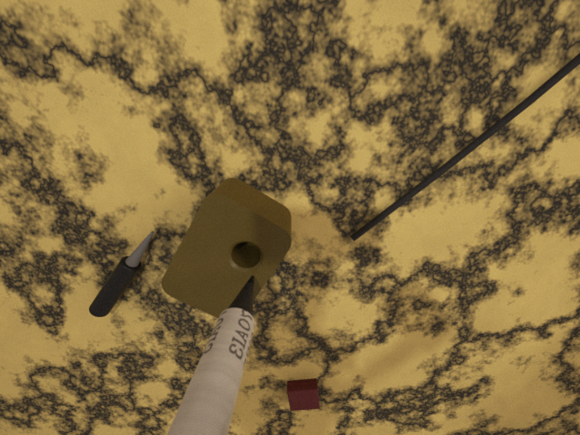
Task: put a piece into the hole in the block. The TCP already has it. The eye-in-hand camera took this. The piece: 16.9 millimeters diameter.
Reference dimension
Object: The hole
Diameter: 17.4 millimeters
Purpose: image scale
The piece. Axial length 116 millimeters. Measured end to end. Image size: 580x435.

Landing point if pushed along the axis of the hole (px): (253, 274)
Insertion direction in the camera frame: [0.00, -0.36, 0.93]
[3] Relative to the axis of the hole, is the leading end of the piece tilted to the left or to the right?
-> Right
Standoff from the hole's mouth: 2.1 mm
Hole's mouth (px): (245, 256)
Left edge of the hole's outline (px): (230, 253)
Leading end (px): (252, 276)
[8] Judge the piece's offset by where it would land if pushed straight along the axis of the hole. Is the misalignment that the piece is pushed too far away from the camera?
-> Yes
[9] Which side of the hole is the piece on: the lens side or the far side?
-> the far side
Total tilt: 4°
